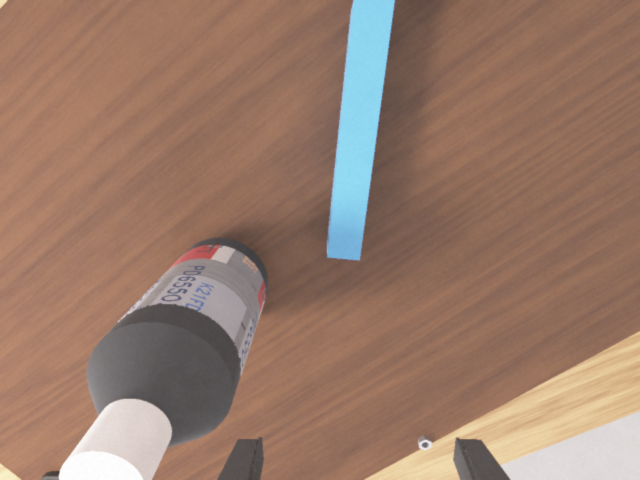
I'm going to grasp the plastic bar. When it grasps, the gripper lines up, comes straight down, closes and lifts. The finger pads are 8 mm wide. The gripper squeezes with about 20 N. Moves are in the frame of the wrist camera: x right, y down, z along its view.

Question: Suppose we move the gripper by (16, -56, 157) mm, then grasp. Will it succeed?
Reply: Yes.

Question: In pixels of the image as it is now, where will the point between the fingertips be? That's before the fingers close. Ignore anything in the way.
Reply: (359, 243)

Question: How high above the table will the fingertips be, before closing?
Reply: 2 mm
